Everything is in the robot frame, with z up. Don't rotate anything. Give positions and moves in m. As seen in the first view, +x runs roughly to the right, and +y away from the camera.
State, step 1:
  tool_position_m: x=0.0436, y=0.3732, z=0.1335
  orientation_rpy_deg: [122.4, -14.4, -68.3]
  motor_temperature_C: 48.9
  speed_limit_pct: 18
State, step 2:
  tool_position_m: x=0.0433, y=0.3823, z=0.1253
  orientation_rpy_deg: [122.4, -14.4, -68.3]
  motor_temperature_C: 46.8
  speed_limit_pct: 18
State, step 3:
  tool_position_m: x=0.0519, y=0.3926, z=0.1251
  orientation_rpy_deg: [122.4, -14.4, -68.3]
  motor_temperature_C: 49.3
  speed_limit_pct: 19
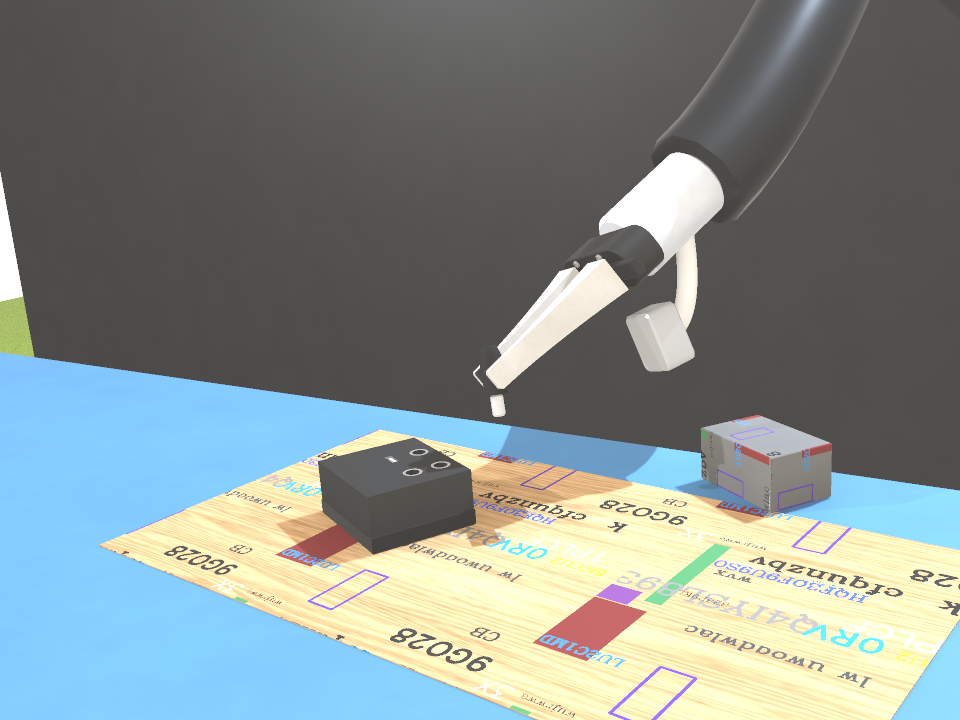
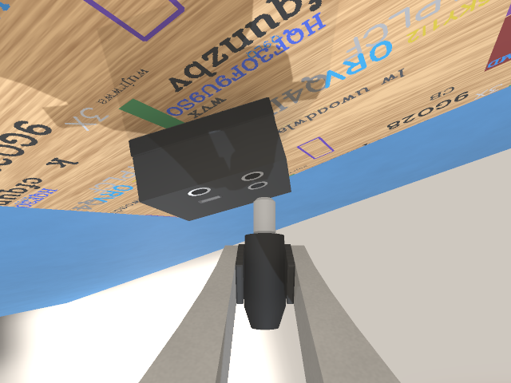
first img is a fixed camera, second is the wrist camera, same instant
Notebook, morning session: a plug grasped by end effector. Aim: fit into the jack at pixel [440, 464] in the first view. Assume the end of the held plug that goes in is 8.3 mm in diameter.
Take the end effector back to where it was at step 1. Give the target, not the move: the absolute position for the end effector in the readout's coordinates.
x=0.0436, y=0.3732, z=0.1335
